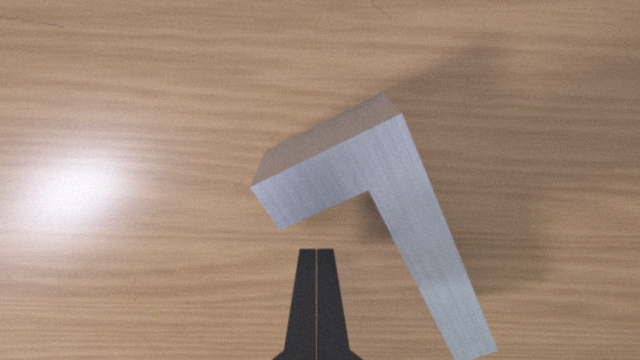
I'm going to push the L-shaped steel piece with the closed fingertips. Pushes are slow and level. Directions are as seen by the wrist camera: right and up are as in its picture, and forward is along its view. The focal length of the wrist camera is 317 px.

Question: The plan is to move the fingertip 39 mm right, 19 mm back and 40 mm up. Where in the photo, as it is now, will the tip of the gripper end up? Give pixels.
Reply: [446, 161]

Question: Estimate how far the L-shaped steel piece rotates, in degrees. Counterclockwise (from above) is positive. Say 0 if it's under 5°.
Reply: -28

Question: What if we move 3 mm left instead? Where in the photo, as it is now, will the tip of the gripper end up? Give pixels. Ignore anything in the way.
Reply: [307, 274]

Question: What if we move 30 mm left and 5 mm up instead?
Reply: [233, 260]

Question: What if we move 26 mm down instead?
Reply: [316, 346]

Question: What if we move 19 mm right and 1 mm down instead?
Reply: [369, 277]

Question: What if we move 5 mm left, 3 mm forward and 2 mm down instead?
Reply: [302, 277]
